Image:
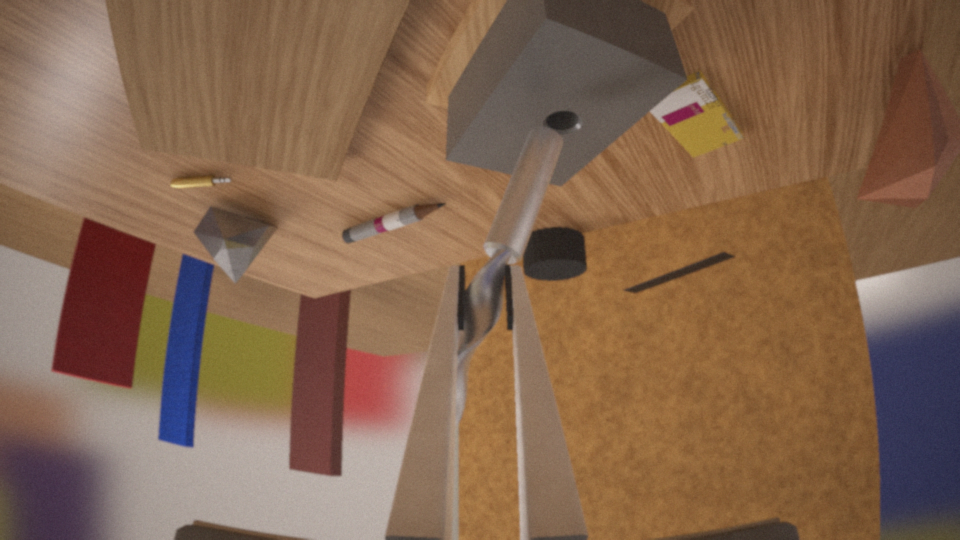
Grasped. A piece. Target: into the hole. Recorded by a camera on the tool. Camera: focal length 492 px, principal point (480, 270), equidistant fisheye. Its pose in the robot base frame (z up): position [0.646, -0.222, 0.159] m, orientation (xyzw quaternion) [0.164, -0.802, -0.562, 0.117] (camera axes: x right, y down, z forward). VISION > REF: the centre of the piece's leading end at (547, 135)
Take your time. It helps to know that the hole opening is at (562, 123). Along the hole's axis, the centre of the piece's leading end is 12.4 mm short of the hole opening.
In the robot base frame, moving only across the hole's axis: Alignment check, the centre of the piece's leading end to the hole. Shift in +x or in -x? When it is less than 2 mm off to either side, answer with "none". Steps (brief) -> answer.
Move right ≈ 6.2 mm, along [-0.83, -0.56, 0.00]
Move away from the camera ≈ 10.0 mm, along [-0.56, 0.83, 0.00]
x: 6.2 × -0.83 + 10.0 × -0.56 = -10.7 mm
Answer: -x
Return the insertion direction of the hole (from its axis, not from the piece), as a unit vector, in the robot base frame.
[0.00, 0.00, -1.00]
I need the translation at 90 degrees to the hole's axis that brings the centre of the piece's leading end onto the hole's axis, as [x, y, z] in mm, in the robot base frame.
[-10.7, 4.8, 0.0]
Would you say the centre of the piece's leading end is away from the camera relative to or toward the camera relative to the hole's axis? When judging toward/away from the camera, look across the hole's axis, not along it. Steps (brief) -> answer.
Leading end at (547, 135), hole at (562, 123)
Gap along the axis ≈ 12.4 mm
Pushed straight in, it lands at (544, 108)
Its miss has a component of 16.3 px toward the camera
Scale that way ≈ 1.63 px/mm
Offset = 16.3 / 1.63 = 10.0 mm
Answer: toward
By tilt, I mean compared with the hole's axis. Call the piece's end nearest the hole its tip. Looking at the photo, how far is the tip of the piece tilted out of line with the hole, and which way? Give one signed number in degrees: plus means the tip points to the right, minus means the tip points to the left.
20°
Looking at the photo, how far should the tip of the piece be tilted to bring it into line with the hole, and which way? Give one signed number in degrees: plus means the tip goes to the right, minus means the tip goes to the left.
-20°
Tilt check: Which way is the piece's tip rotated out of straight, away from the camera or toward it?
The tip is rotated 4° away from the camera.
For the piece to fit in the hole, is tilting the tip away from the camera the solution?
No
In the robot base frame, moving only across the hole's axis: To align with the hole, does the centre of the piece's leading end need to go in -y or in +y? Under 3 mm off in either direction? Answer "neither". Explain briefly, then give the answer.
Move right ≈ 6.2 mm, along [-0.83, -0.56, 0.00]
Move away from the camera ≈ 10.0 mm, along [-0.56, 0.83, 0.00]
y: 6.2 × -0.56 + 10.0 × 0.83 = 4.8 mm
Answer: +y
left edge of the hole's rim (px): (546, 124)
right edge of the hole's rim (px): (579, 121)
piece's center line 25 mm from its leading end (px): (524, 193)
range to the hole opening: 18.9 cm
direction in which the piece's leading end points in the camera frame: [0.35, -0.88, 0.32]
